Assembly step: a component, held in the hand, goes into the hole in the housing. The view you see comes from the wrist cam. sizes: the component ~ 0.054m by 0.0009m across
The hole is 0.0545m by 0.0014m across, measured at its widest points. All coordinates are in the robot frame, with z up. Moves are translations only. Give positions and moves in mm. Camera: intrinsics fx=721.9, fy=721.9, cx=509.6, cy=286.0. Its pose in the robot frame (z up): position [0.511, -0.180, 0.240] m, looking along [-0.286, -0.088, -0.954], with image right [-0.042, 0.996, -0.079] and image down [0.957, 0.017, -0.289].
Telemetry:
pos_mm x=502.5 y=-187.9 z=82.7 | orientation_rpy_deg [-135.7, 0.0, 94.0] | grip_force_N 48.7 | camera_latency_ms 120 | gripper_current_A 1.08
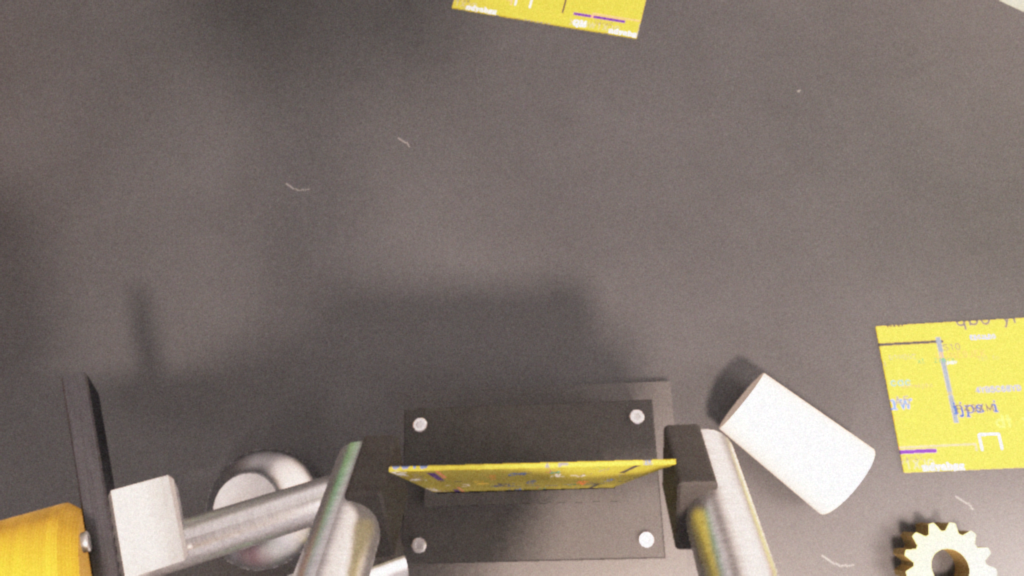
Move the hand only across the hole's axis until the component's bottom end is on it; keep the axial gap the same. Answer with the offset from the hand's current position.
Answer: x=0.0 y=0.1 z=0.0
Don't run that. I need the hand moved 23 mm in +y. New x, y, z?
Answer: x=502.5 y=-164.9 z=82.7
